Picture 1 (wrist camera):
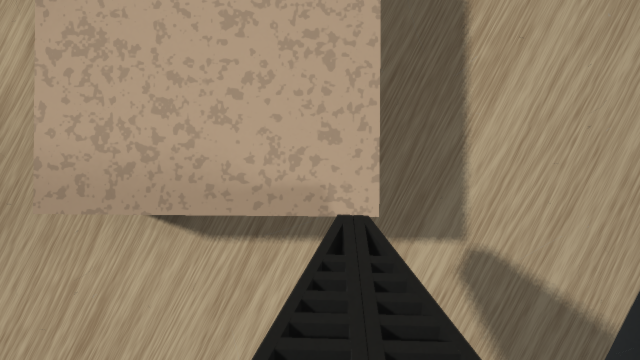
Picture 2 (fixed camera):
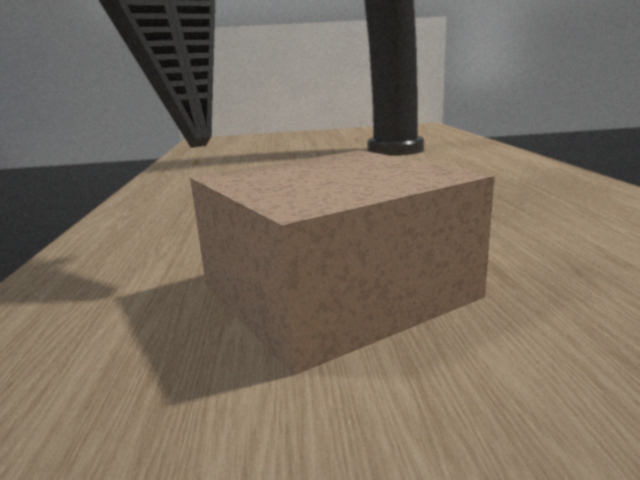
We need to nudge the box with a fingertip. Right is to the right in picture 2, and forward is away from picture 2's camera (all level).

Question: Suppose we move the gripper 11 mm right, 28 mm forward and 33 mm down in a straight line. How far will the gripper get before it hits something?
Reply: All the way
